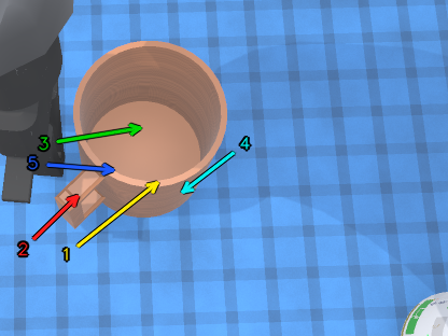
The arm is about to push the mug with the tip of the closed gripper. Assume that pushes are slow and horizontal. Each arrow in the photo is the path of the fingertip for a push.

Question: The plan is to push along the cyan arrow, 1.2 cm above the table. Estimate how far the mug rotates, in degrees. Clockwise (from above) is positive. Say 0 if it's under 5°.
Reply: 22

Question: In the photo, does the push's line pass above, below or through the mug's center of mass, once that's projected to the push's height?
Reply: Below it

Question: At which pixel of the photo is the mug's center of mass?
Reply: [139, 146]

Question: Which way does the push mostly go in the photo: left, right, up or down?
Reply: left
